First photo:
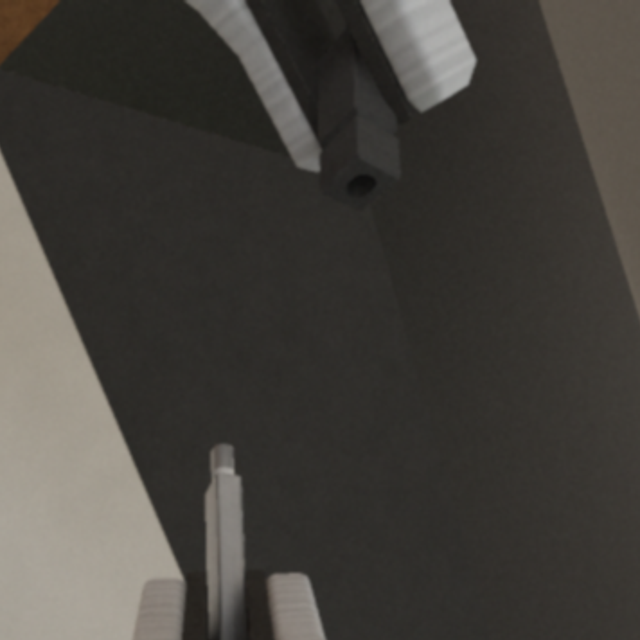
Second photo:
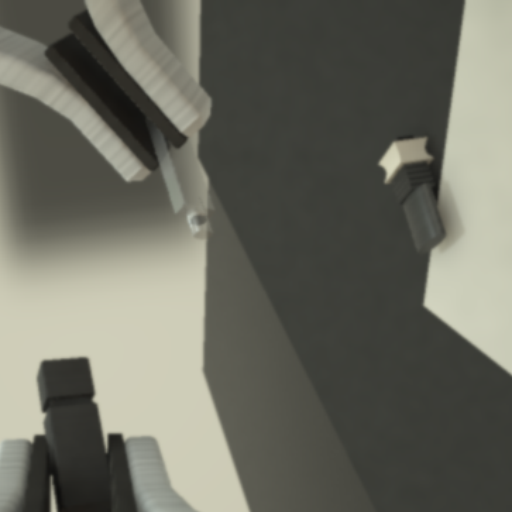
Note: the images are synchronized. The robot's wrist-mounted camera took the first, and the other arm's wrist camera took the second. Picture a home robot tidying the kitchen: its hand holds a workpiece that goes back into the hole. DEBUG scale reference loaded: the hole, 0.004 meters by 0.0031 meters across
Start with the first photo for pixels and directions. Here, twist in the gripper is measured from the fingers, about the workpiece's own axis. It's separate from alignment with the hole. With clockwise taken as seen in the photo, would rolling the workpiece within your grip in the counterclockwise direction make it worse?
No

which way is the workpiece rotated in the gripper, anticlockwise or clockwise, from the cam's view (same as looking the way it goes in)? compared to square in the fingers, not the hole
clockwise

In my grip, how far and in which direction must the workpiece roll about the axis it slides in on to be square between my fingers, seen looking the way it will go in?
13° counterclockwise

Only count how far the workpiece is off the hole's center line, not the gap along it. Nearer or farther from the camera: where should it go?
nearer

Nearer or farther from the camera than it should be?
farther

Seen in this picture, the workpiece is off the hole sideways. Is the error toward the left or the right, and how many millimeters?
Toward the left, 17.5 mm

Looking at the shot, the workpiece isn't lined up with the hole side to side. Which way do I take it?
Right

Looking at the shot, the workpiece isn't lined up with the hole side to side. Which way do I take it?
Right

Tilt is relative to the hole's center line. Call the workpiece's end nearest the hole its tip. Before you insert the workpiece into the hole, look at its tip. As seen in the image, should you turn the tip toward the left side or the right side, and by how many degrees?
The right side, 3 degrees

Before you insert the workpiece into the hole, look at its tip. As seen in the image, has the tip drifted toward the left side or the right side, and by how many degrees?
The left side, 3 degrees

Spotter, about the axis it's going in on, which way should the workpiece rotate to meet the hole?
Clockwise

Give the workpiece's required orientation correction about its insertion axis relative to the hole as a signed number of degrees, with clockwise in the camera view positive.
19°

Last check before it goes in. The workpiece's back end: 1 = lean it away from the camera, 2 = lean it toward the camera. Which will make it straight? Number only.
2

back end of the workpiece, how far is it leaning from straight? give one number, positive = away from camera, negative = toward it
+2°
